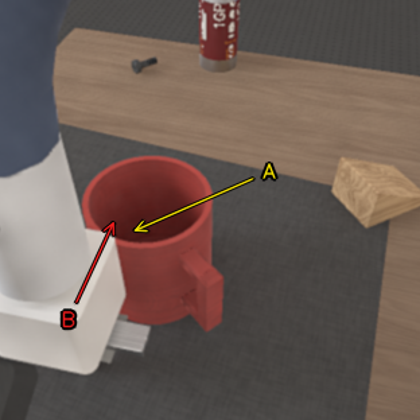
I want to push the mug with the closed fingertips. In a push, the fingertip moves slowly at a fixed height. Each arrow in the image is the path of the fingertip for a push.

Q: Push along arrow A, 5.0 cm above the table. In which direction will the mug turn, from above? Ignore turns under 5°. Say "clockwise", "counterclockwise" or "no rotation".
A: counterclockwise
